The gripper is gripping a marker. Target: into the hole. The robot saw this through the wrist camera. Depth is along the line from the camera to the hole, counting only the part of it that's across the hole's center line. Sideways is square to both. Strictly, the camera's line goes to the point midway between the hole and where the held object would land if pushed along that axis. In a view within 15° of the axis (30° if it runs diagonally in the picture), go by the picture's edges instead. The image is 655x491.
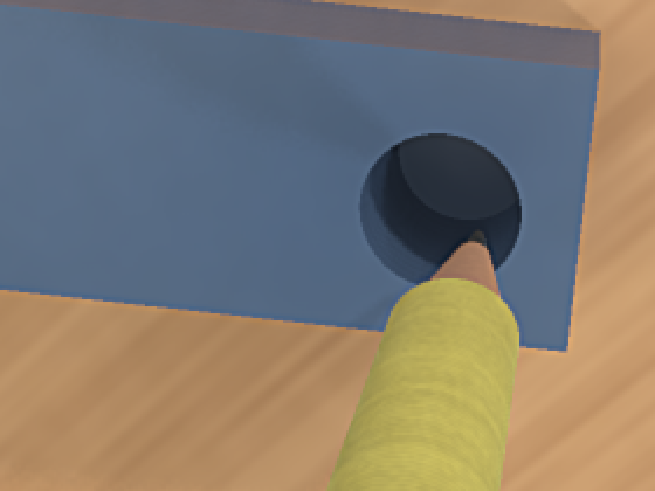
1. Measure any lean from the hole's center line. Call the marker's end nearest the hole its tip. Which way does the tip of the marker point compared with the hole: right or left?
Left

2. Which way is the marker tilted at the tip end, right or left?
Left

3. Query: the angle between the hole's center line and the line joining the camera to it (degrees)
19°

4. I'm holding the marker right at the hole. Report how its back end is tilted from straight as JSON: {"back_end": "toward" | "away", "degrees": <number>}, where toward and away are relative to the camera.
{"back_end": "away", "degrees": 4}

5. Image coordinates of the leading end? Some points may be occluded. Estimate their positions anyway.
x=478, y=235

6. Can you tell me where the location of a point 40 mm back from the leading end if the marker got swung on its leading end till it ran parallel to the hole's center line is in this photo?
x=428, y=384

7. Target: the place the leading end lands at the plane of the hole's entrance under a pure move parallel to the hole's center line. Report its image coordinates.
x=485, y=214

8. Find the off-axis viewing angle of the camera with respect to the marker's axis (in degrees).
24°

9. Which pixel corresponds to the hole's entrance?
x=440, y=212

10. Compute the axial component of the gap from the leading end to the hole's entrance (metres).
0.0082 m

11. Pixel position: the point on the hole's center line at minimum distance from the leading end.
x=430, y=233

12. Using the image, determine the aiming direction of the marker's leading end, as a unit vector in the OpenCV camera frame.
[0.03, -0.38, 0.92]
